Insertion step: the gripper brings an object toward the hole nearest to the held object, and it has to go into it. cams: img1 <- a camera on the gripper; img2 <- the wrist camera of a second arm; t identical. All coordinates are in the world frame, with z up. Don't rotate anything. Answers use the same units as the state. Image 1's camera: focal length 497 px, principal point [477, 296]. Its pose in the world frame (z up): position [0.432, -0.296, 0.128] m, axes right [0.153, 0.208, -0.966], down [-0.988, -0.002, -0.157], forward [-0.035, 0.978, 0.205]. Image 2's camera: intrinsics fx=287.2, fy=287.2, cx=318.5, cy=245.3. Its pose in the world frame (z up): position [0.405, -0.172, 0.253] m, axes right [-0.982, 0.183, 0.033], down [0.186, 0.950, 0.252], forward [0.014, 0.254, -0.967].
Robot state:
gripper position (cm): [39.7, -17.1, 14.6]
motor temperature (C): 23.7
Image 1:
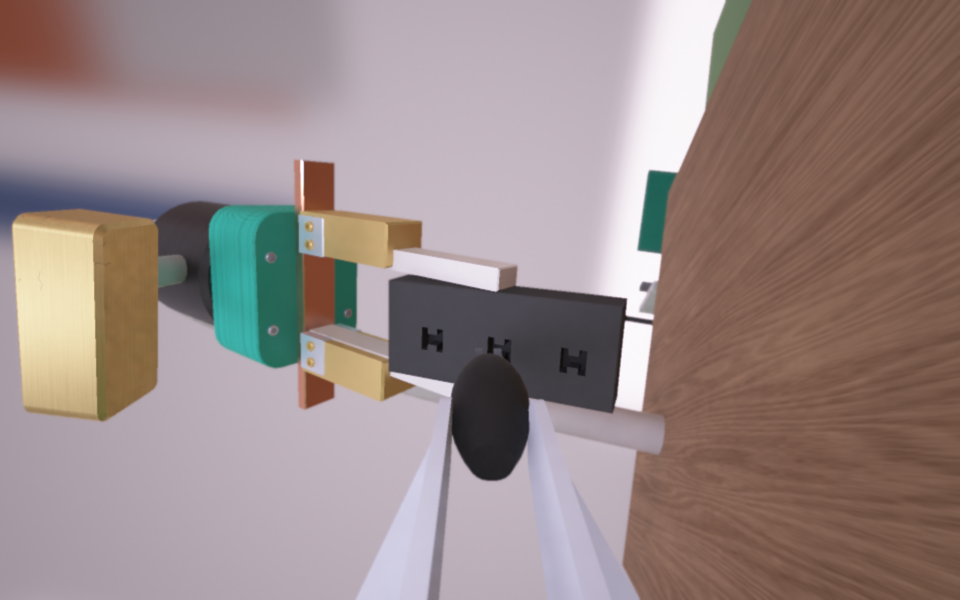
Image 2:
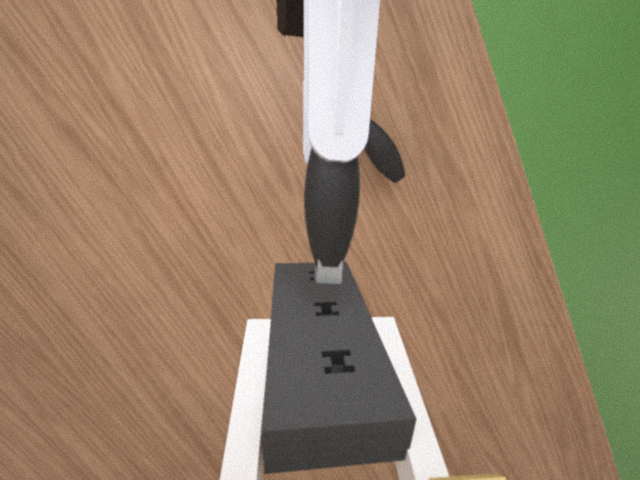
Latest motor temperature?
23.7 C
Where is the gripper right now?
[39.7, -17.1, 14.6]
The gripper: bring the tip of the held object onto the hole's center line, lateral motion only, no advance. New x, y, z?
[39.7, -17.1, 14.6]
